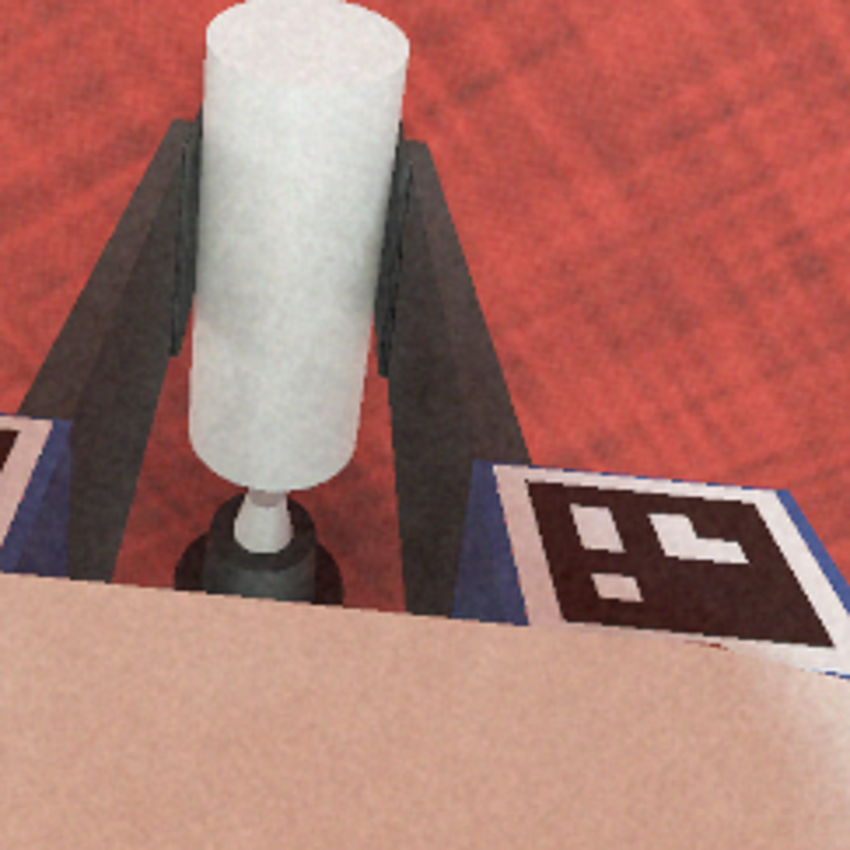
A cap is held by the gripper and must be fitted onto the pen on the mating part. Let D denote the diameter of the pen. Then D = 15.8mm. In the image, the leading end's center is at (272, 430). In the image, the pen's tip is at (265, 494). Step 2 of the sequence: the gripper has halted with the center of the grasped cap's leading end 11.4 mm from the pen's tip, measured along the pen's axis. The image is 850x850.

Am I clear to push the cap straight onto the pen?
Yes. It's lined up and straight, so push it straight on.
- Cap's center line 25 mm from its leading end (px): (286, 272)
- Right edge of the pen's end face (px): (283, 496)
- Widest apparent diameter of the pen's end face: 36 px
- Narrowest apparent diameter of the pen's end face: 27 px
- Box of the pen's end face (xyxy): [247, 481, 283, 508]
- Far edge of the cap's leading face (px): (276, 375)
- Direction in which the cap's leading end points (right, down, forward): [-0.06, 0.84, 0.53]
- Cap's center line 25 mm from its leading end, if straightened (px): (285, 272)
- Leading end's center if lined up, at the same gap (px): (271, 430)
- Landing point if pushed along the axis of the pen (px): (267, 495)
